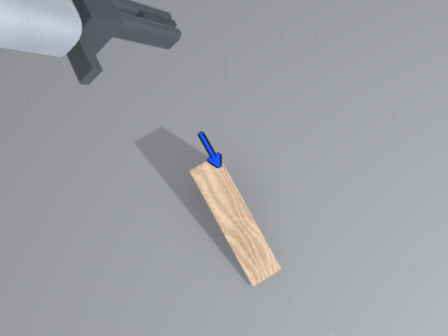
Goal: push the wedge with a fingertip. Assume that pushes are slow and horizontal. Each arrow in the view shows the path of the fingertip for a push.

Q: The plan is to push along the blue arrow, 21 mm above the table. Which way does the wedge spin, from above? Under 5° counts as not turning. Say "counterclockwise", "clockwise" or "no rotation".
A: no rotation
